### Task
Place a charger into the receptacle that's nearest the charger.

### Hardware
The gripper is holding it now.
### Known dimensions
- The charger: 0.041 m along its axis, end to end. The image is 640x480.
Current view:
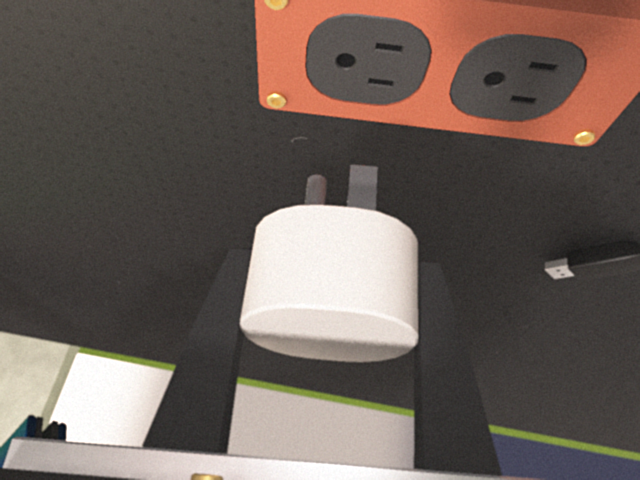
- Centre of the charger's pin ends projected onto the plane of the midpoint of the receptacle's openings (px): (350, 69)
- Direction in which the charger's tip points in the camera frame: [0.09, -0.86, 0.50]

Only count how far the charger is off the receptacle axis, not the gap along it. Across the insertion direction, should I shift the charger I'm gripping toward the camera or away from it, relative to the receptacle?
I should shift it toward the camera.

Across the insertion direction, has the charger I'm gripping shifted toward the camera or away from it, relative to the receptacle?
It has shifted away from the camera.

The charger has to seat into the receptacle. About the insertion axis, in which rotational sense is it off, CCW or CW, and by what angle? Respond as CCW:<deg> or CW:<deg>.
CCW:4
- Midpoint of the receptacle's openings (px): (366, 64)
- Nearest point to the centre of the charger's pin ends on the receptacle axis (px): (358, 177)
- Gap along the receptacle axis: 38.3 mm
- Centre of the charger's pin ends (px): (341, 181)

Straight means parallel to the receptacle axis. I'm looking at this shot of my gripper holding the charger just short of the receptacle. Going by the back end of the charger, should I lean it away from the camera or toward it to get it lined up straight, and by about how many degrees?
Away from the camera, 2°

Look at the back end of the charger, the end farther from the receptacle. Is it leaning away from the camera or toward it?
Toward it
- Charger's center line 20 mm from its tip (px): (335, 251)

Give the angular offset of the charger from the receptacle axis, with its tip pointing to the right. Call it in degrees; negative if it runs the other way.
0
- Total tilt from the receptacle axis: 2 degrees
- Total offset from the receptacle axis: 4.8 mm
